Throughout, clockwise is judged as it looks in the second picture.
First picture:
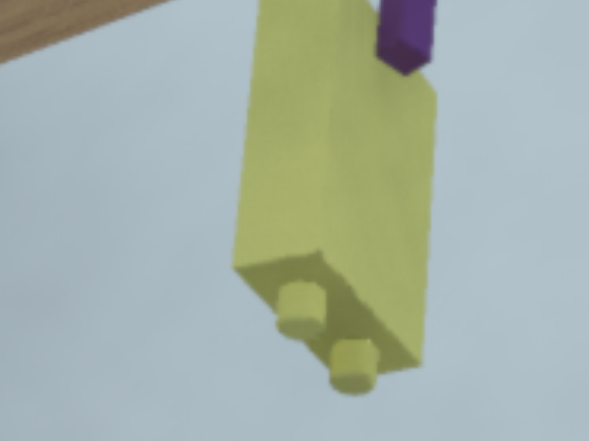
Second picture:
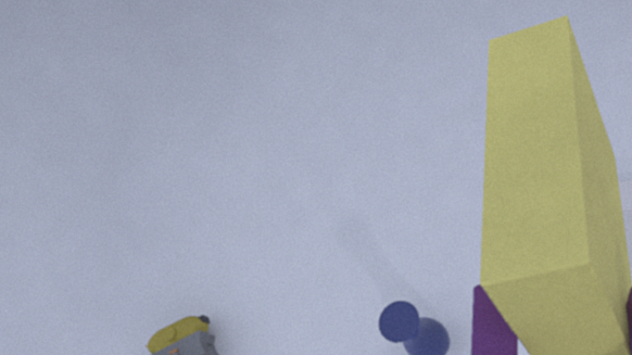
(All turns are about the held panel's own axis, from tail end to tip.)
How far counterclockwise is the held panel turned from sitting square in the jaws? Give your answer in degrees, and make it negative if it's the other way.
20
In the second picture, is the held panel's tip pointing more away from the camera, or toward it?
Away
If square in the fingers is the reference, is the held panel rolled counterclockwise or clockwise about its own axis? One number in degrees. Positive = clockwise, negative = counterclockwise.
-20
